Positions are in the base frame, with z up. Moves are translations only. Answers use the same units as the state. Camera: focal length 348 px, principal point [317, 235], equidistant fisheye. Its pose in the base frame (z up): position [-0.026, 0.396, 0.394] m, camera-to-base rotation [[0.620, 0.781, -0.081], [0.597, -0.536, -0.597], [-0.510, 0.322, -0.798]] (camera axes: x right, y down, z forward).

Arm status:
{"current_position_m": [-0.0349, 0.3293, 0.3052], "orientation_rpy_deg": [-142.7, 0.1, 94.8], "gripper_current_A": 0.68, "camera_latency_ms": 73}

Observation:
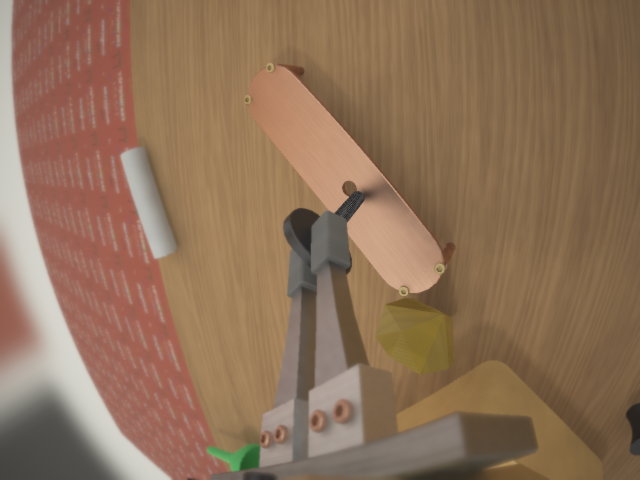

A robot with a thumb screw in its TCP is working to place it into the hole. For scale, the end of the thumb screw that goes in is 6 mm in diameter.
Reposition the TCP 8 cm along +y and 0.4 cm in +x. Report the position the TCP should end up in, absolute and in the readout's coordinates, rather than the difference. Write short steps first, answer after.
Now at [-0.0349, 0.3293, 0.3052]
Move by [0.0040, 0.0800, 0.0000]
x: -0.0349 + 0.0040 = -0.0309
y: 0.3293 + 0.0800 = 0.4093
z: 0.3052 + 0.0000 = 0.3052
Answer: [-0.0309, 0.4093, 0.3052]

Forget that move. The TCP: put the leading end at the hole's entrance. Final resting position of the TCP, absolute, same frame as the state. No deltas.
[-0.0403, 0.3280, 0.3039]
